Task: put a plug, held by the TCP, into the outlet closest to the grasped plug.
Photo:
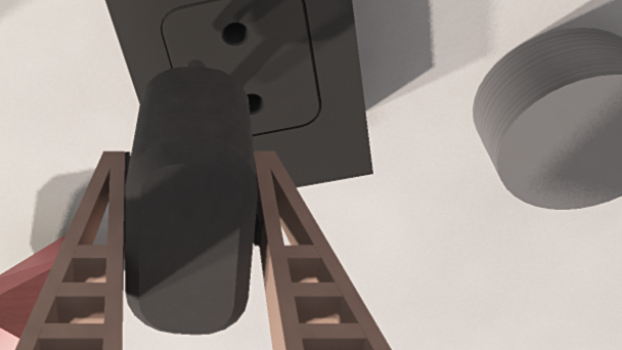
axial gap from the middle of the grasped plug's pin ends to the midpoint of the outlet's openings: 9.3 mm
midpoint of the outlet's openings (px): (243, 70)
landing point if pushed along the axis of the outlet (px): (192, 84)
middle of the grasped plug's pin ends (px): (193, 110)
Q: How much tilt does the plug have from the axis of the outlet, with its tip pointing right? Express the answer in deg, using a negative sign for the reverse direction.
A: 2
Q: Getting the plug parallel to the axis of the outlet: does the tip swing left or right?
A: left
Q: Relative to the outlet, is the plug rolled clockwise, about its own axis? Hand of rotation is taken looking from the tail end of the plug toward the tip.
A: yes
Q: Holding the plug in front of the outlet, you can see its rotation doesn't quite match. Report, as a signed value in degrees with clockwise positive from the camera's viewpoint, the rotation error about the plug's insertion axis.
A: +15 degrees
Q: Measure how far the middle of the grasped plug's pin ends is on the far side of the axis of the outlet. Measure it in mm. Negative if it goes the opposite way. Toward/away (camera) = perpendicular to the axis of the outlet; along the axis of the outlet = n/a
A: 2.4
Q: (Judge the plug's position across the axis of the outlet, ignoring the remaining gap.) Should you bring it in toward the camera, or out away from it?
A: In toward the camera
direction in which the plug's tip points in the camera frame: [0.08, -0.44, 0.90]
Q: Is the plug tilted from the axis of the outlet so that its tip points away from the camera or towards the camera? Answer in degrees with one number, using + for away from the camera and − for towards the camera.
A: 12
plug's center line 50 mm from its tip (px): (188, 249)
